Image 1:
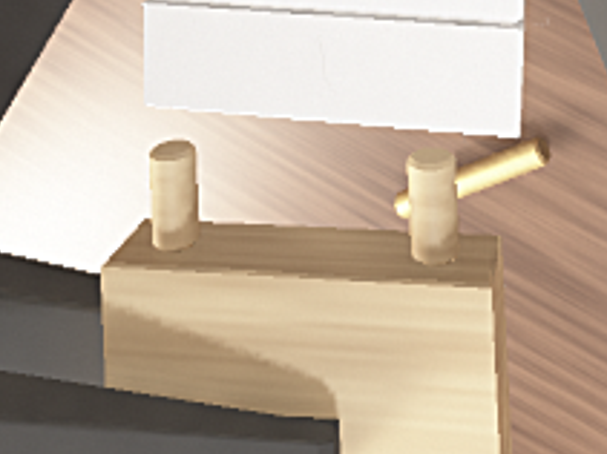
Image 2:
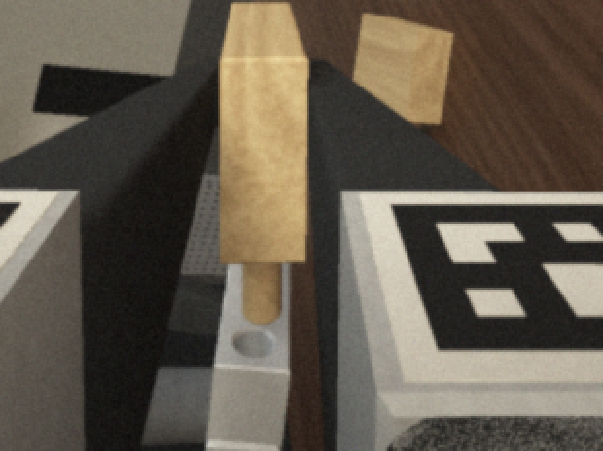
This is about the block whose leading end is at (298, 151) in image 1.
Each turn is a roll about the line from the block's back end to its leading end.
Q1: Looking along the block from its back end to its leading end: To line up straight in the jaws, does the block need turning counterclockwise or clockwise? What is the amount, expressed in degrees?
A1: 3 degrees clockwise
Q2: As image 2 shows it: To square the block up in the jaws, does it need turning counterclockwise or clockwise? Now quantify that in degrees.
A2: 3 degrees clockwise
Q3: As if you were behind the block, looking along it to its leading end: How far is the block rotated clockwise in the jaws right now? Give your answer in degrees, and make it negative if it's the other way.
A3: -3
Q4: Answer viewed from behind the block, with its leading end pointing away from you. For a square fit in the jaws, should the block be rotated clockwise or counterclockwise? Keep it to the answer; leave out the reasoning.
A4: Clockwise
